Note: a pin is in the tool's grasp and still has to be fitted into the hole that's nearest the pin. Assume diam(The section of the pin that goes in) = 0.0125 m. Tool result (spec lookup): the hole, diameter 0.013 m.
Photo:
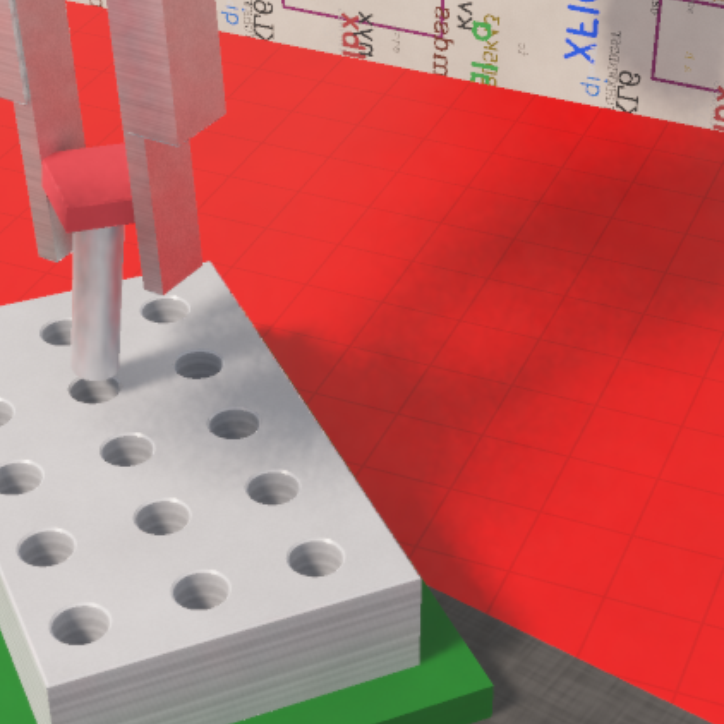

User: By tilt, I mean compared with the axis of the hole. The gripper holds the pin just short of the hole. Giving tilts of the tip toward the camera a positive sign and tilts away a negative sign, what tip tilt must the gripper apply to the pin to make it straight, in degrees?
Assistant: +4°
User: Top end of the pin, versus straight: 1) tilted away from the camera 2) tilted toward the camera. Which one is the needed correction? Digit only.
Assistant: 1
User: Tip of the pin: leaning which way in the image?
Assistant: Left
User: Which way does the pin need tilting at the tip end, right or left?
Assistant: Right
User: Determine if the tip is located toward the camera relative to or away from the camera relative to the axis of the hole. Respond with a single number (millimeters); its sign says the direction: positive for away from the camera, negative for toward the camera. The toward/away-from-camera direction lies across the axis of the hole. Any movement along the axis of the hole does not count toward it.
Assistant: -0.6
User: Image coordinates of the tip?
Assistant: [95, 365]
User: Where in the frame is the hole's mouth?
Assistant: [95, 387]
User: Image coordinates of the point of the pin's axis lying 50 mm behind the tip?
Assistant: [99, 210]
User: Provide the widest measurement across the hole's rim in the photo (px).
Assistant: 49 px
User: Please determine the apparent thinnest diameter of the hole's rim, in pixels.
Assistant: 28 px
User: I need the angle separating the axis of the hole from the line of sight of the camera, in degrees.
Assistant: 54°
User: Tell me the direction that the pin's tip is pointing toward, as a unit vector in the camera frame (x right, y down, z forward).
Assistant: [-0.15, 0.77, 0.62]
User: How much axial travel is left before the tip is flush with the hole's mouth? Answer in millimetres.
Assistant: 7.5 mm
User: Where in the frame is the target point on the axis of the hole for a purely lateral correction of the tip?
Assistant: [92, 364]
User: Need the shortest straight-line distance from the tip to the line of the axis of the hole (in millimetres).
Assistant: 0.8 mm
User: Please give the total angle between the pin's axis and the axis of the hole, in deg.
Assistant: 7°
